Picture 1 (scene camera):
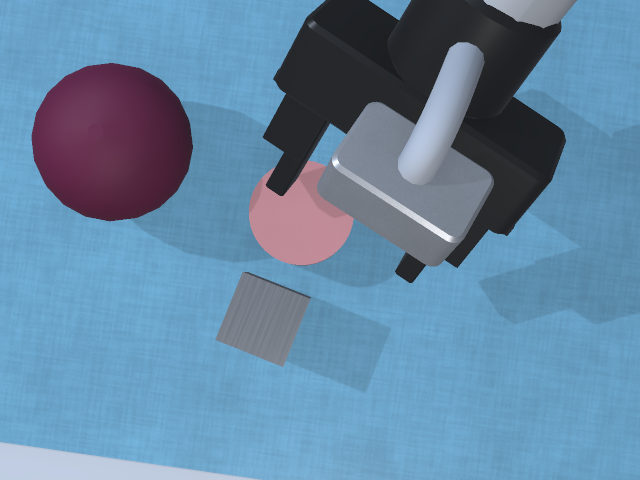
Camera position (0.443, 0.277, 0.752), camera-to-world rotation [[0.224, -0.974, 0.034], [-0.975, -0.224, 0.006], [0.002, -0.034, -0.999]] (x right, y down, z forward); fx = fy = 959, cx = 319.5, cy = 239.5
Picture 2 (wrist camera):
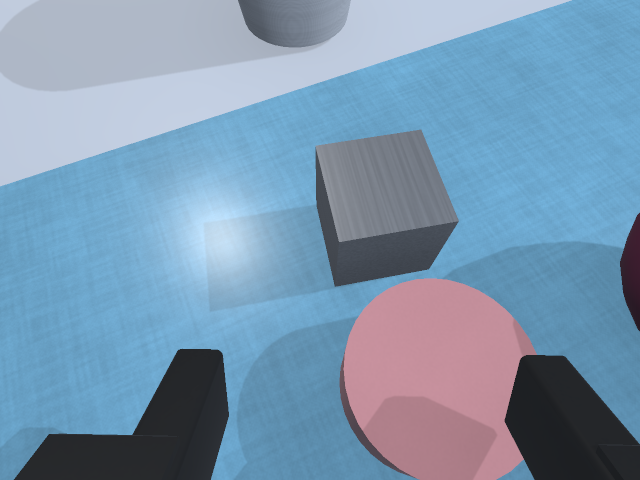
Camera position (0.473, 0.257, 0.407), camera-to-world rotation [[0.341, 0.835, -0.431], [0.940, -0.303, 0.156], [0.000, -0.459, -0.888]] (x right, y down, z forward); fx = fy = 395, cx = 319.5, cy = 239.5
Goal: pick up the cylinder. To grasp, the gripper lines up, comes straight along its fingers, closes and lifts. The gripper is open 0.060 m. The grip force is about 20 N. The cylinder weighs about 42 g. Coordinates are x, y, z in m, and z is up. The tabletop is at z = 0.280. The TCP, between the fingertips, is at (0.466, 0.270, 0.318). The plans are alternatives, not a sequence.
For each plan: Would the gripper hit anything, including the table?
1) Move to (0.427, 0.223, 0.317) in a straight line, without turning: No.
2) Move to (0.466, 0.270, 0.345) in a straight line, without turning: No.
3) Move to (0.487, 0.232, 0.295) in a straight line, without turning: Yes.
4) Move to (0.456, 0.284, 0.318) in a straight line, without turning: No.
